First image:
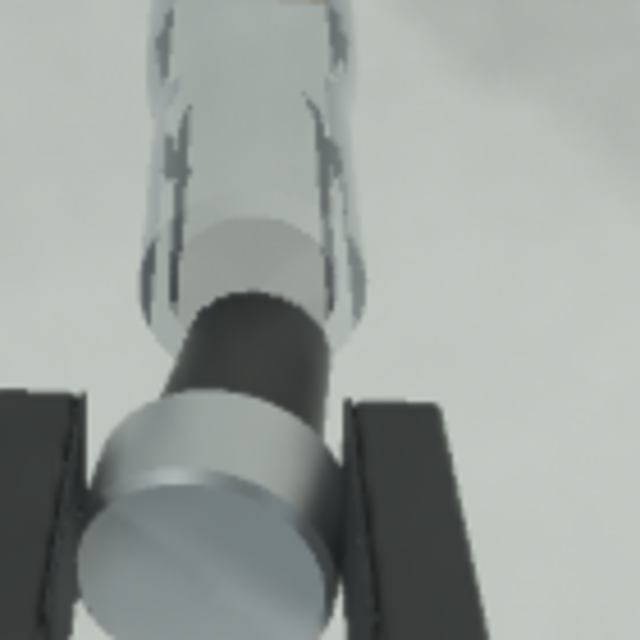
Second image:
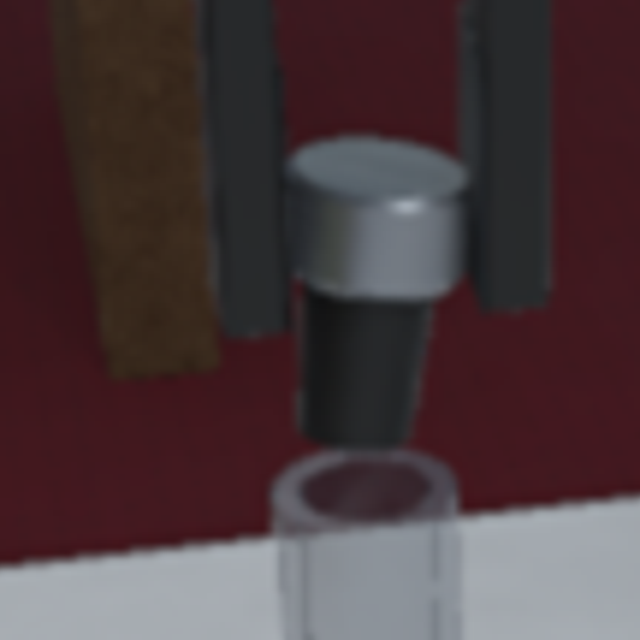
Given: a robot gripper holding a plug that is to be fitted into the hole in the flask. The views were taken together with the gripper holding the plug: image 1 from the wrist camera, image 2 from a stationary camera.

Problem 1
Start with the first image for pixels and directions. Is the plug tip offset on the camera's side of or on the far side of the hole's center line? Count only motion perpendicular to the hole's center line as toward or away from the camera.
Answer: Far side
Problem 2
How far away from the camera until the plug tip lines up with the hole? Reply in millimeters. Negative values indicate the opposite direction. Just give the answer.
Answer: -3
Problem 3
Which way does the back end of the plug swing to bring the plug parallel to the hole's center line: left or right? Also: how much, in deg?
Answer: Right, 8 deg
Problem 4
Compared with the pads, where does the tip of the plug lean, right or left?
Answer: Right
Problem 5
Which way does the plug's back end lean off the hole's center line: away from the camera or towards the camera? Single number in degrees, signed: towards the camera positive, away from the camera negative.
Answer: -1
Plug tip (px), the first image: [258, 352]
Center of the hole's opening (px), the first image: [252, 290]
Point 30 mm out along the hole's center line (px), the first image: [252, 453]
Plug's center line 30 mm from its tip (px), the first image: [212, 532]
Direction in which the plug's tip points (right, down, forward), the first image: [0.22, -0.52, 0.82]
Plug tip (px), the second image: [353, 430]
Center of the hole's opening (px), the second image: [365, 489]
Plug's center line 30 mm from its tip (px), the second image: [375, 221]
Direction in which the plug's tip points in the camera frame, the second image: [-0.12, 0.91, 0.40]
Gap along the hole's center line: 7 mm
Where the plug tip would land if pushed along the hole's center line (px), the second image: [356, 479]
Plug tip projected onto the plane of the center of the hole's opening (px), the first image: [257, 315]
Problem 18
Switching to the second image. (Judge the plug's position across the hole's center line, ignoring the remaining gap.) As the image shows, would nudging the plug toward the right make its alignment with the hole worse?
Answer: No
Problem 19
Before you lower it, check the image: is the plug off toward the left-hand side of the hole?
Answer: Yes
